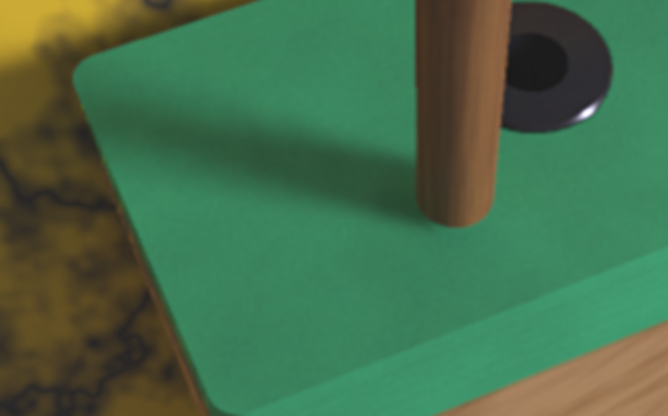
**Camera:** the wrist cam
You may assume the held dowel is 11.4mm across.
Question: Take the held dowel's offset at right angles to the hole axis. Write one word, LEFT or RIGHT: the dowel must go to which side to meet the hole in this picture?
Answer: RIGHT
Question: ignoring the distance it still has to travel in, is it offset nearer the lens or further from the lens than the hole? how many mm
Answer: nearer the lens, 26.0 mm
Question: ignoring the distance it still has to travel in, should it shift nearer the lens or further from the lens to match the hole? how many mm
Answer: further from the lens, 26.0 mm
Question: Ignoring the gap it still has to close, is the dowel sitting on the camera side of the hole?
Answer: Yes
